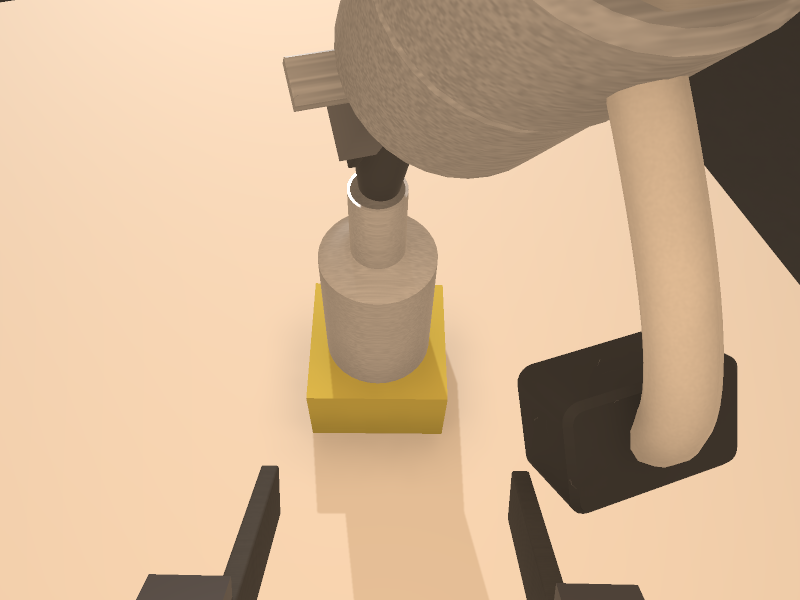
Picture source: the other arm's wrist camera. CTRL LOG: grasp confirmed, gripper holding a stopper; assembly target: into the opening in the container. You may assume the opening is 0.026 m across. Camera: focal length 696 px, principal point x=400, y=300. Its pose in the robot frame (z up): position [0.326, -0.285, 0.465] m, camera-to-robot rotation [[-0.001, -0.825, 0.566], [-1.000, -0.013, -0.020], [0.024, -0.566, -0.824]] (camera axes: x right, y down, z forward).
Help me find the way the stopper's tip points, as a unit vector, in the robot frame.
[0.07, 0.06, -1.00]
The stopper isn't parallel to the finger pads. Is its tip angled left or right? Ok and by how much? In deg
0.0°
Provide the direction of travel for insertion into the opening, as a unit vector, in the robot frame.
[0.00, 0.00, -1.00]
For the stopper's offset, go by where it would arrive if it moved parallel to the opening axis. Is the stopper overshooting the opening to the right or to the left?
right
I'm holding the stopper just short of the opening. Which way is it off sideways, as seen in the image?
Right.
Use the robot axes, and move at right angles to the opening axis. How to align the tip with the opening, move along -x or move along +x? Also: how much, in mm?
1 mm -x
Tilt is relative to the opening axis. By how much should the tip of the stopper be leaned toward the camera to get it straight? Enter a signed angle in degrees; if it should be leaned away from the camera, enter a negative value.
4.4°
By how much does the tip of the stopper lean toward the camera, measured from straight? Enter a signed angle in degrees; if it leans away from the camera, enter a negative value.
-4.4°
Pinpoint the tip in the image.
x=379, y=184
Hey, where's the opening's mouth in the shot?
x=377, y=188
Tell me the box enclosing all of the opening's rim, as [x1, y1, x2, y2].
[350, 168, 405, 209]
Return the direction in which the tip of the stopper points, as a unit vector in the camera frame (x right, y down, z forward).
[-0.09, 0.50, 0.86]
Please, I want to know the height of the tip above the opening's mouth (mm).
2
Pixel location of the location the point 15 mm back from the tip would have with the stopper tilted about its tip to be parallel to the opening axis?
x=379, y=160
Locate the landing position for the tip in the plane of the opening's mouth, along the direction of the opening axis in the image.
x=379, y=187
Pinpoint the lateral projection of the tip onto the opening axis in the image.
x=377, y=185
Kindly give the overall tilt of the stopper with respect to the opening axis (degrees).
5.6
